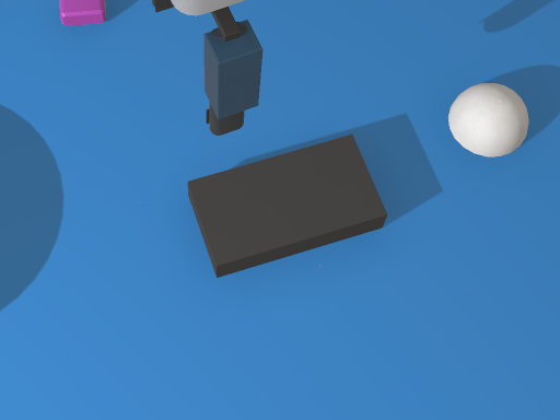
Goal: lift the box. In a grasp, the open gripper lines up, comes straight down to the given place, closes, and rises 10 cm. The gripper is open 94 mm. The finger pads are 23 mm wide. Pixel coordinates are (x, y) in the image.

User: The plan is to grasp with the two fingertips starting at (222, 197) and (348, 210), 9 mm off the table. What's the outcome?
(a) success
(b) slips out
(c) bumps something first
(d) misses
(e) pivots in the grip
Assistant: c
